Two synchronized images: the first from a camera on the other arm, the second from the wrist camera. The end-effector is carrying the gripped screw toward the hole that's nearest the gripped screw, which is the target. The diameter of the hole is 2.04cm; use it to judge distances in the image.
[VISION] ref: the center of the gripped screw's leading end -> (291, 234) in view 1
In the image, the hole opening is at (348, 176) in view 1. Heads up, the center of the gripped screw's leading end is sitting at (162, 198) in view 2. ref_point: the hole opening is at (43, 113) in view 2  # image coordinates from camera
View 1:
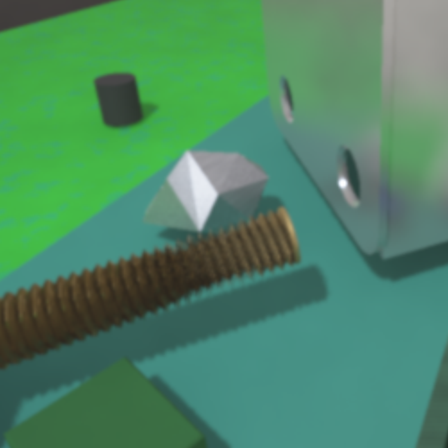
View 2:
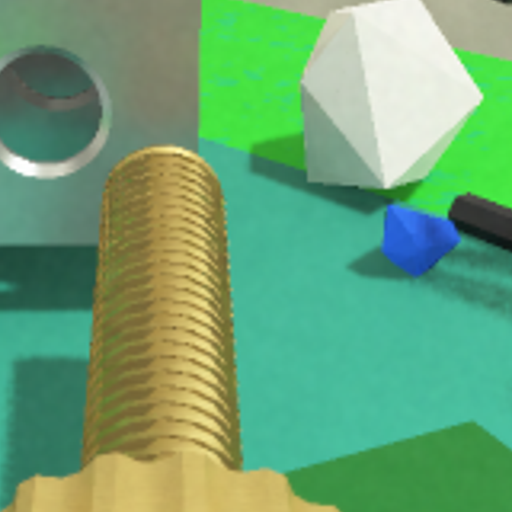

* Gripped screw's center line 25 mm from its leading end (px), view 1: (213, 261)
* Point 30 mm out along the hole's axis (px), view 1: (268, 192)
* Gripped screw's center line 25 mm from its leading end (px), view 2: (162, 280)
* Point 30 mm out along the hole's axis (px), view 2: (29, 176)
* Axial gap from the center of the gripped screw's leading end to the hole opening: 28.1 mm
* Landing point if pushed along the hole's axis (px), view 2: (162, 137)
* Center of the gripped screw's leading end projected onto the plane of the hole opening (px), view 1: (370, 215)

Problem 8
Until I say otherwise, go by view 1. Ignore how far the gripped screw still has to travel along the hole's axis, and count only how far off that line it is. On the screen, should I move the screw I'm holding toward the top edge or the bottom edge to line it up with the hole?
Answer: top

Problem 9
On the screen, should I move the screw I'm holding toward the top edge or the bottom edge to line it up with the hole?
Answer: top

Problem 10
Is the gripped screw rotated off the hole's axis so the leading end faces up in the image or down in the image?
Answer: Up

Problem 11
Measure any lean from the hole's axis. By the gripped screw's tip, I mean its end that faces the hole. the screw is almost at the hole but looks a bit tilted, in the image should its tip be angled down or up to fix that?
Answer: its tip should be angled down.

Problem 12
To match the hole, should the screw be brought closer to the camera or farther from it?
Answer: Farther

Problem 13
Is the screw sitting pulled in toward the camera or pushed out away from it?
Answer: Pulled in toward the camera, 14.7 mm.

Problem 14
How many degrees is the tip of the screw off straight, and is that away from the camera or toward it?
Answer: 3.5°, toward the camera

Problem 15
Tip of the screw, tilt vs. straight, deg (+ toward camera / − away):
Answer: 3.5°

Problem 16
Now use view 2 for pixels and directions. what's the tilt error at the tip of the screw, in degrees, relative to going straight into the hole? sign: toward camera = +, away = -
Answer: +5.8°
